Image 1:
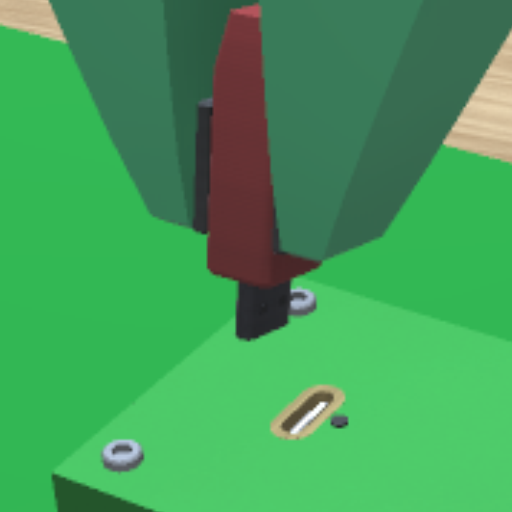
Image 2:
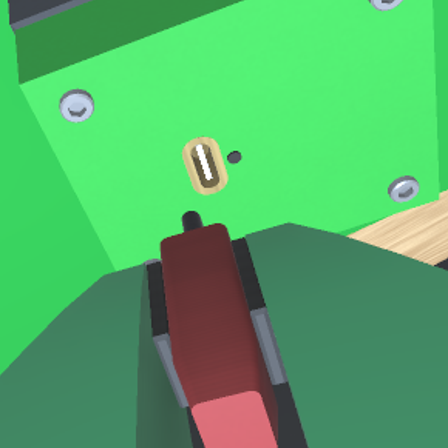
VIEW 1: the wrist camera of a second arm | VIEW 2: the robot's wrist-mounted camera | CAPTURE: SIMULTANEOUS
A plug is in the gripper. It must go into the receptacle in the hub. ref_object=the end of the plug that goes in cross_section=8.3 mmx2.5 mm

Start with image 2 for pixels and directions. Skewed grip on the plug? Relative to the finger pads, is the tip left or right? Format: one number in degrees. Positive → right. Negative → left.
0
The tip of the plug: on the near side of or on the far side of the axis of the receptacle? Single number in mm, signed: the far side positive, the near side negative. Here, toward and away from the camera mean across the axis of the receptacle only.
1.8
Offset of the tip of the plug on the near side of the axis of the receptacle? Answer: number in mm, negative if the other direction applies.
-1.8
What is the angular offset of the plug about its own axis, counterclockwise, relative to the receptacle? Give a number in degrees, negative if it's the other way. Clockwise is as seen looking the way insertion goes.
-1
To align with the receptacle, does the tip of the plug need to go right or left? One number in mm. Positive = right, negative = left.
4.0
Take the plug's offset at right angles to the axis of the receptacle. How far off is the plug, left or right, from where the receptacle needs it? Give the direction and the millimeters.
4.0 mm left
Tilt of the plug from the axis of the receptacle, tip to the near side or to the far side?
Far side
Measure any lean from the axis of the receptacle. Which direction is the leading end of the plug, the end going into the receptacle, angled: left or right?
right
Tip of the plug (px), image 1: (262, 330)
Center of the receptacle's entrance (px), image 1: (307, 412)
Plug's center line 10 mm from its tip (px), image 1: (266, 242)
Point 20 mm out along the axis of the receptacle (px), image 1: (296, 259)
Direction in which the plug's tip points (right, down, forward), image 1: [-0.08, 0.93, 0.35]
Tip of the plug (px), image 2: (196, 235)
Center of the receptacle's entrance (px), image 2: (205, 166)
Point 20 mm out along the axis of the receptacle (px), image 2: (241, 269)
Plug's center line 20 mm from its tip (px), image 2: (215, 329)
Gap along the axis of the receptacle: 10.6 mm
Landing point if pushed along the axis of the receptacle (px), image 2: (181, 184)
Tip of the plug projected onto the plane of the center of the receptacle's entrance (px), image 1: (269, 409)
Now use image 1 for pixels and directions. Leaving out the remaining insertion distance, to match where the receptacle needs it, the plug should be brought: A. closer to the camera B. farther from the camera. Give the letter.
A
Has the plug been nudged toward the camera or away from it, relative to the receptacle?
Away from it
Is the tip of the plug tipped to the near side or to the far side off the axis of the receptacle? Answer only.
Near side
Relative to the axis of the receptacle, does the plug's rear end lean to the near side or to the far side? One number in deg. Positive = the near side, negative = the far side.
-14
